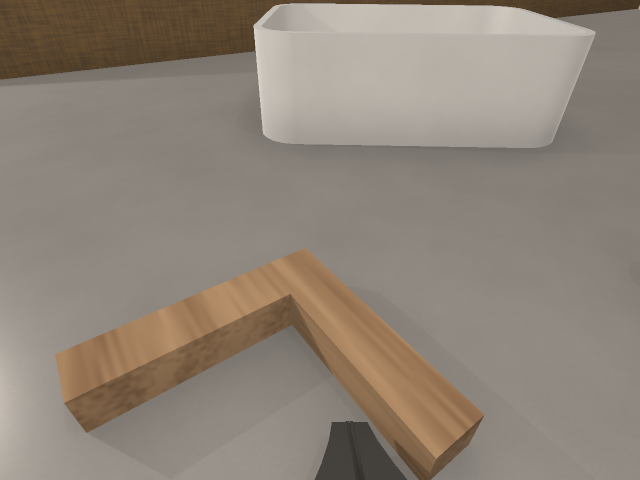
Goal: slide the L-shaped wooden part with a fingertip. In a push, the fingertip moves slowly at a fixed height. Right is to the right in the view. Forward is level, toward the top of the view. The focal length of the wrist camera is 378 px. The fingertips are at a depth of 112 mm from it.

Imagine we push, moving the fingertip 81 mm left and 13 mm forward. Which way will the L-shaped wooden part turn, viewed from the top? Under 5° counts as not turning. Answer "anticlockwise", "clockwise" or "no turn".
clockwise

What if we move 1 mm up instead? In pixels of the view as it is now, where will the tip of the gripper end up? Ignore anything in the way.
[350, 435]
